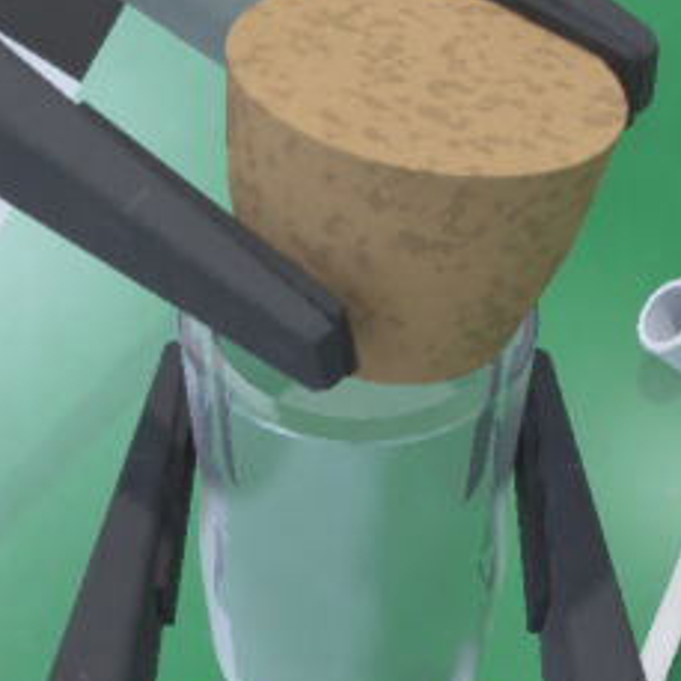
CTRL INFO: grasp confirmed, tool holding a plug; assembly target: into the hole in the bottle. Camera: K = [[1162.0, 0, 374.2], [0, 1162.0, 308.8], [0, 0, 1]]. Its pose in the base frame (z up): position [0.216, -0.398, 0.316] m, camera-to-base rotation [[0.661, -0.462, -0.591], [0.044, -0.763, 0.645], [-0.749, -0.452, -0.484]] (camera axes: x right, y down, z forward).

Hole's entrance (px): [359, 299]
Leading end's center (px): [383, 293]
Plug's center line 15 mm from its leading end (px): [409, 164]
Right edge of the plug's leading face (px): [515, 311]
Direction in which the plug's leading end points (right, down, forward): [-0.15, 0.78, 0.61]
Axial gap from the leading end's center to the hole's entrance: 10.8 mm
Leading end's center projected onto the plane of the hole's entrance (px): [380, 365]
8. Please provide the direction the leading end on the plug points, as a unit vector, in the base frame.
[-0.82, -0.20, -0.53]
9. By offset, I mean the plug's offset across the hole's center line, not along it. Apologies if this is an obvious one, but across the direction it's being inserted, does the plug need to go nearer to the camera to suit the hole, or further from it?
further
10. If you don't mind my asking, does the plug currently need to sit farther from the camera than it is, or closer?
farther
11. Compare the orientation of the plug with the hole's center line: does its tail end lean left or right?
Right
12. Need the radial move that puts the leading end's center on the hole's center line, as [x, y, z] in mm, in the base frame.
[-2.2, 9.4, 1.8]
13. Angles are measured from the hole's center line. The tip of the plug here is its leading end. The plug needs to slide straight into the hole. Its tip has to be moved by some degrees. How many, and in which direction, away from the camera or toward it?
8.6 degrees, away from the camera.
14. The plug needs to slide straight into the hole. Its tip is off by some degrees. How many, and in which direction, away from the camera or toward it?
8.6 degrees, toward the camera.
